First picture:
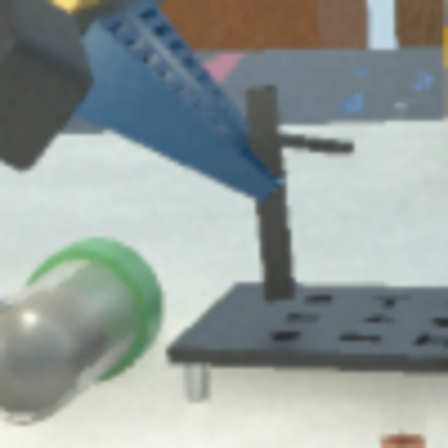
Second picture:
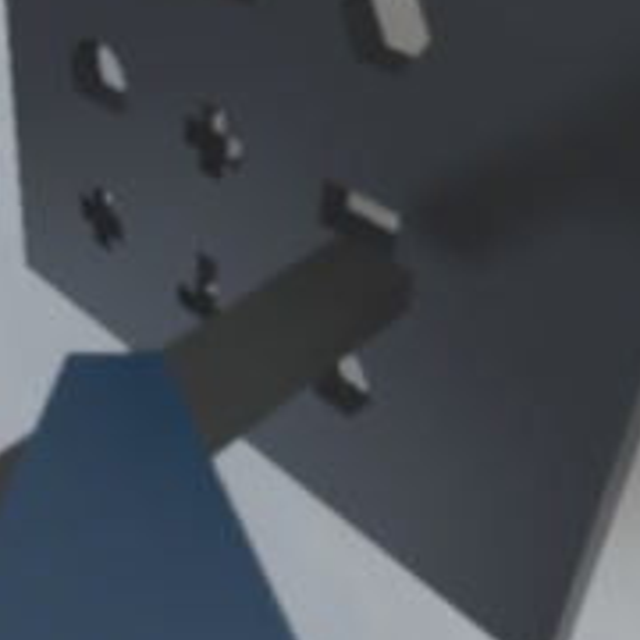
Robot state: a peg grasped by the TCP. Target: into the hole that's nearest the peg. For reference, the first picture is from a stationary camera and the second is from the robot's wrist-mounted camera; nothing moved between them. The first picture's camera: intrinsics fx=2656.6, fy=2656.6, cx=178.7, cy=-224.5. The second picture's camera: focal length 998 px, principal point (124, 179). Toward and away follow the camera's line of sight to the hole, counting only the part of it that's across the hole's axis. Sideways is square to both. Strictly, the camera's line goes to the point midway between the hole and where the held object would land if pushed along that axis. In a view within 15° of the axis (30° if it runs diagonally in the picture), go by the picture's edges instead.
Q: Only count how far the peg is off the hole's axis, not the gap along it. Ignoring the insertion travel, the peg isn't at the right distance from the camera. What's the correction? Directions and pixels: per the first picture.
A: Bring it closer to the camera.
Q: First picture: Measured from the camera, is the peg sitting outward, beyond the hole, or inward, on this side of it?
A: Outward
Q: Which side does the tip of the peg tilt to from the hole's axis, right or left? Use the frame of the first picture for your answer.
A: Right
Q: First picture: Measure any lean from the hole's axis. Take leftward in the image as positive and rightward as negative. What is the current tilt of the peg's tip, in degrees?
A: -3°
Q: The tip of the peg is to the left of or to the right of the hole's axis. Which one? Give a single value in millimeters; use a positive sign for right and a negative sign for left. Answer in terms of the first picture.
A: -5
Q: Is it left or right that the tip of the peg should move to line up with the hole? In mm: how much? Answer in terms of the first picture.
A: Right, 5 mm
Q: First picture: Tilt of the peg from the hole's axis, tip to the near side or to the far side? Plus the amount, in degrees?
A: Near side, 1 degree
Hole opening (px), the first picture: (302, 317)
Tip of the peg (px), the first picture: (280, 299)
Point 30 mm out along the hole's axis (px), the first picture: (298, 193)
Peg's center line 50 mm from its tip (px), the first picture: (261, 94)
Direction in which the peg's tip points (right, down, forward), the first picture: [0.09, 1.00, 0.02]
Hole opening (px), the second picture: (356, 220)
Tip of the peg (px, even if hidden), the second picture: (376, 269)
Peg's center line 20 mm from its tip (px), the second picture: (204, 389)
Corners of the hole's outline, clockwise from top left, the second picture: (323, 178), (398, 216), (390, 263), (318, 223)
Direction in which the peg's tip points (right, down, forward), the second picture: [0.74, -0.36, 0.58]
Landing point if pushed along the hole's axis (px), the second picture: (408, 250)
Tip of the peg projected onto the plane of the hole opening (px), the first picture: (281, 316)
